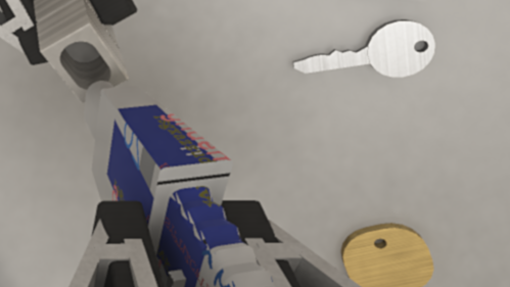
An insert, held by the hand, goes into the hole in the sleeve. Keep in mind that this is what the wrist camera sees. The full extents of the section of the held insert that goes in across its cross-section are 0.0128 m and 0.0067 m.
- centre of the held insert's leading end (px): (97, 103)
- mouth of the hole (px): (85, 66)
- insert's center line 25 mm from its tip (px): (138, 171)
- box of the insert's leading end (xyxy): [83, 80, 112, 124]
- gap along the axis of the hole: 1 mm
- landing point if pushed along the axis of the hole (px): (97, 100)
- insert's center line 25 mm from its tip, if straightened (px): (116, 182)
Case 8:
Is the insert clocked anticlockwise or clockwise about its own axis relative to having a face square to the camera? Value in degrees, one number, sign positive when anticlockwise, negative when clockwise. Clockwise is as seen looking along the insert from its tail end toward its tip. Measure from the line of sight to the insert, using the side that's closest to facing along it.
-30
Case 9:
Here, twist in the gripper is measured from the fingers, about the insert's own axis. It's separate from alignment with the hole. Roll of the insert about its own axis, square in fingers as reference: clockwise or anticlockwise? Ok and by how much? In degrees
1 degree anticlockwise
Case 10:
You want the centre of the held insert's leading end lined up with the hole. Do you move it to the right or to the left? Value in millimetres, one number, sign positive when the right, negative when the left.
-1
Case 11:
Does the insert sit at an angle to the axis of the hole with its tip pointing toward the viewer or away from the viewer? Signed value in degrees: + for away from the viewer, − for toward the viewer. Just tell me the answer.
+3
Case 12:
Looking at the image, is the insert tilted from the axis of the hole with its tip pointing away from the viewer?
yes
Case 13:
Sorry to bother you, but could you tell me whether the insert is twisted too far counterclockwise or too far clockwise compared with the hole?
Clockwise
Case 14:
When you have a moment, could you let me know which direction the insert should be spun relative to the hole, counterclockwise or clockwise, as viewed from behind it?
Counterclockwise
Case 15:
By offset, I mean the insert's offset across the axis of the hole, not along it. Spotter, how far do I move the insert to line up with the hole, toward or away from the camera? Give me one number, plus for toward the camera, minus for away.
+10 mm
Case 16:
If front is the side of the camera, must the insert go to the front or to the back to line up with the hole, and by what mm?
To the front, 10 mm.
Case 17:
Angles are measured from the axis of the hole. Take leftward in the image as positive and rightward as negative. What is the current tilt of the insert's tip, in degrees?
11°
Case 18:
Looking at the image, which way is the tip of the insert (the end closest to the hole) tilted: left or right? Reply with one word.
left
